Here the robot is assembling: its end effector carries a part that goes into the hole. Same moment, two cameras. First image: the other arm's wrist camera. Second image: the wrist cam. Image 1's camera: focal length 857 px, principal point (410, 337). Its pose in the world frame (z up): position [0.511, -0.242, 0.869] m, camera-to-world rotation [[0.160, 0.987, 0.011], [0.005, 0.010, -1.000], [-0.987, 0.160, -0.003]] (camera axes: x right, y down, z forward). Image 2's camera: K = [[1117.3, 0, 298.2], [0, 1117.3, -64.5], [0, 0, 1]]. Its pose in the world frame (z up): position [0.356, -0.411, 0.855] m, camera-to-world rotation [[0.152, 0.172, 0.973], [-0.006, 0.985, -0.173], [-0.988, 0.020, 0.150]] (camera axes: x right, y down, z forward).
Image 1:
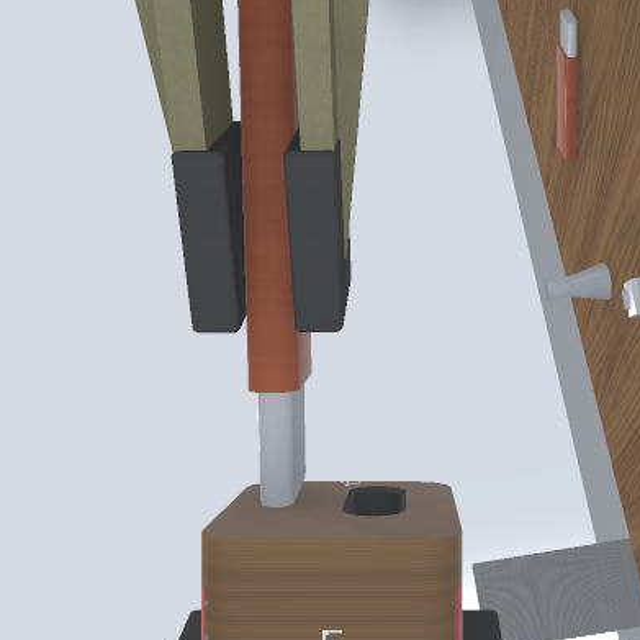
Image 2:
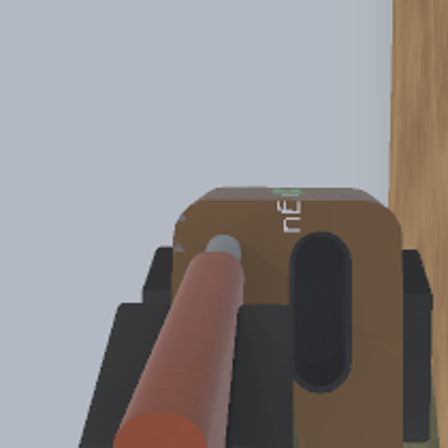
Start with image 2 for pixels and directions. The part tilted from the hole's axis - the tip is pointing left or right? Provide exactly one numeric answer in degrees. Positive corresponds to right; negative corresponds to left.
0
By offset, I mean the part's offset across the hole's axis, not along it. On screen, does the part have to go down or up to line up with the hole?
Down
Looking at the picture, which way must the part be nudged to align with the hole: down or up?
Down
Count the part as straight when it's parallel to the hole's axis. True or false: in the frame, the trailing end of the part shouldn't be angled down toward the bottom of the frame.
True
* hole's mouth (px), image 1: (375, 499)
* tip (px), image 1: (284, 489)
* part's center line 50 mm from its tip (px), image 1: (277, 186)
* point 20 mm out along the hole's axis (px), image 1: (375, 378)
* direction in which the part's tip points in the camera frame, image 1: [0.01, 0.99, 0.11]
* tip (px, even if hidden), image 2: (222, 298)
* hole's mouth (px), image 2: (320, 311)
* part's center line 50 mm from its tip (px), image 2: (193, 411)
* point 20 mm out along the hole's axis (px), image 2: (324, 333)
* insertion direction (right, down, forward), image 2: [-0.01, 0.17, 0.98]
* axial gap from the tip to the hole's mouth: 1 mm
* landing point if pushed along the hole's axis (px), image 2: (223, 296)
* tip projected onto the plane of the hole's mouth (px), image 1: (284, 497)
